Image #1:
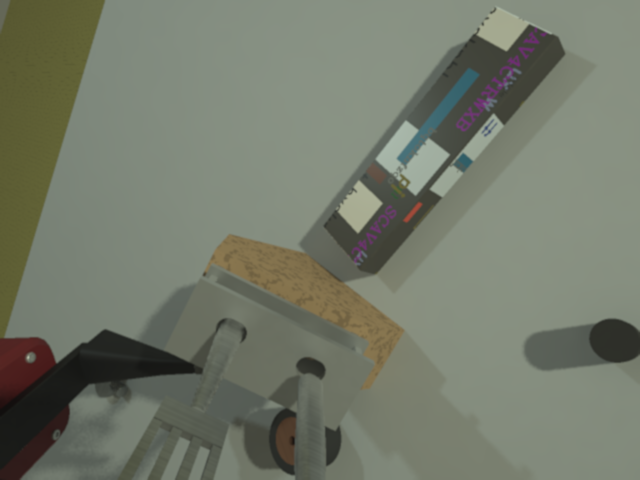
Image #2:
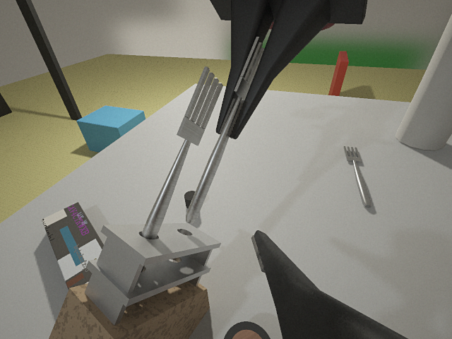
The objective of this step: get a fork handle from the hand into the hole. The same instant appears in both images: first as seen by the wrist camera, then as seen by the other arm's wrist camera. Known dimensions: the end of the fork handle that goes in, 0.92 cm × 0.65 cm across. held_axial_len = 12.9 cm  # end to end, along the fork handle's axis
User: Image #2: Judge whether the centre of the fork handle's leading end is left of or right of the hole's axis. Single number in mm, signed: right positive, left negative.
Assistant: 0

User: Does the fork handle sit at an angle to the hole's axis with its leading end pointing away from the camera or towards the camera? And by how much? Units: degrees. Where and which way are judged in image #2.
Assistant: 0.0 deg

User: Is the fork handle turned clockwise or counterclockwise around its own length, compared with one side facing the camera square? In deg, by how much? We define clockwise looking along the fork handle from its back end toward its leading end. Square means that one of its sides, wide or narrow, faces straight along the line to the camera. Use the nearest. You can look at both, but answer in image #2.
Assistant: Can't tell exactly from this view: probably between 48.0 deg clockwise and 14.0 deg clockwise. I'd look again from closer, or from another side.
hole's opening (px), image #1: [310, 369]
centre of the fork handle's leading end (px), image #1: [310, 378]
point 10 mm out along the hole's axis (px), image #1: [310, 382]
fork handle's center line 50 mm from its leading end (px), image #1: [310, 469]
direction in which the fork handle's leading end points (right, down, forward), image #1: [-0.02, -0.20, 0.98]
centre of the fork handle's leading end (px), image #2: [189, 222]
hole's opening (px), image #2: [184, 232]
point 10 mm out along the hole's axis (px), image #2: [190, 218]
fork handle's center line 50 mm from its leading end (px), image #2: [217, 153]
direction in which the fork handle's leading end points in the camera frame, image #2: [-0.38, 0.92, 0.01]
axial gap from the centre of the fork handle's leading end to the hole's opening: 7 mm
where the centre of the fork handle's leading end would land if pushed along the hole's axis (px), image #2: [184, 232]
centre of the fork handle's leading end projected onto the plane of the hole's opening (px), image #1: [310, 369]

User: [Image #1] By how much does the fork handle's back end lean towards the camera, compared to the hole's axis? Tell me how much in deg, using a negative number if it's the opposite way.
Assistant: 0.0

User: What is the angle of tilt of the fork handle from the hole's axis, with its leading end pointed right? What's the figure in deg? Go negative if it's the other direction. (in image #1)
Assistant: 0.0
